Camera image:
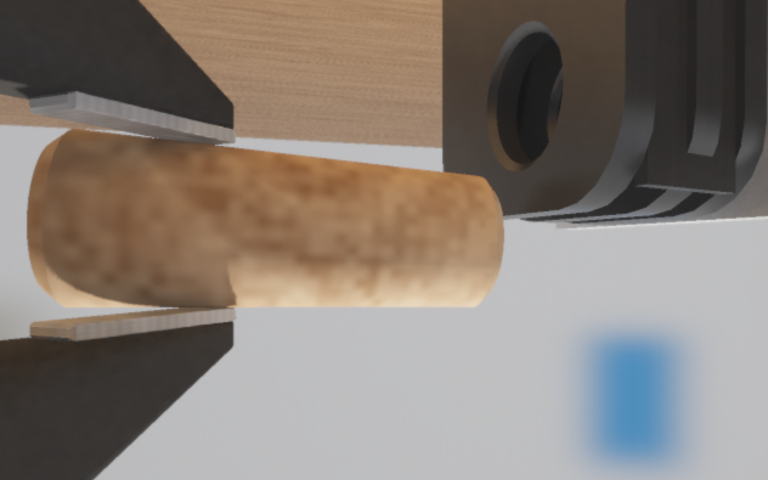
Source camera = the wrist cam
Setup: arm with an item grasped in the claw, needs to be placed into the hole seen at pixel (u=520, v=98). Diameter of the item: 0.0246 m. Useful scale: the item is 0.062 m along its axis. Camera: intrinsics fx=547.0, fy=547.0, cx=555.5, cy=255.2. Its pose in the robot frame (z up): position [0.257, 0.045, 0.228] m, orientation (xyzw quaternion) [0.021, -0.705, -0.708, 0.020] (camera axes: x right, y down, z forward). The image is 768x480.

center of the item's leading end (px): [483, 242]
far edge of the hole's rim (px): [490, 101]
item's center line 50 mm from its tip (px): [162, 223]
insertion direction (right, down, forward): [0.82, 0.00, 0.57]
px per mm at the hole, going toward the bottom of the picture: 5.2
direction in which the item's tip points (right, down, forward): [0.88, 0.04, 0.47]
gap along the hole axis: 7.8 mm
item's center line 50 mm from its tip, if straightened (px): [158, 237]
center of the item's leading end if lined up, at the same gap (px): [485, 91]
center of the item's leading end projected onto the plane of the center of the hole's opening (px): [518, 242]

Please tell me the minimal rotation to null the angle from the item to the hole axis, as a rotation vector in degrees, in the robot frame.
[-1, -2, -7]

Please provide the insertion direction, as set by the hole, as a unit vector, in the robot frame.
[-0.85, 0.52, 0.00]

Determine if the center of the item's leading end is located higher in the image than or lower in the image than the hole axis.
lower

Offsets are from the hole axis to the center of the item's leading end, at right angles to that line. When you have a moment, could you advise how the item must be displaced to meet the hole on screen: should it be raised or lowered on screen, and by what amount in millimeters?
Raised, 28.2 mm

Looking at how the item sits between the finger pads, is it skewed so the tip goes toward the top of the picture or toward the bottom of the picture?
down

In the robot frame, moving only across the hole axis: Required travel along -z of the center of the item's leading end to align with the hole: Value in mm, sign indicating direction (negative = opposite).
28.5

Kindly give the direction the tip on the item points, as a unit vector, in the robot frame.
[-0.91, 0.42, 0.04]

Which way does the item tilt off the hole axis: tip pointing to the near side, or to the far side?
near side

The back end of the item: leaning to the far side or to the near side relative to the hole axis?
far side

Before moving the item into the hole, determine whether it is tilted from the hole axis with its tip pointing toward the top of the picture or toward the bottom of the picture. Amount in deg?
down, 1°
